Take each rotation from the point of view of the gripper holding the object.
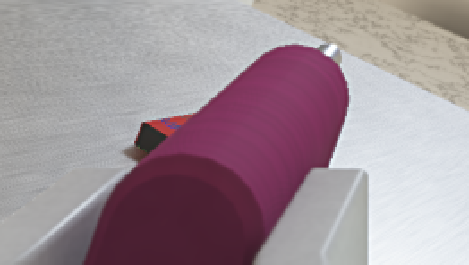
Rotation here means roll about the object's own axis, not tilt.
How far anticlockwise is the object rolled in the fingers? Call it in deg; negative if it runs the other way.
-19
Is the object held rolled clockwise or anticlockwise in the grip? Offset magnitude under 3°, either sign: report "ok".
clockwise
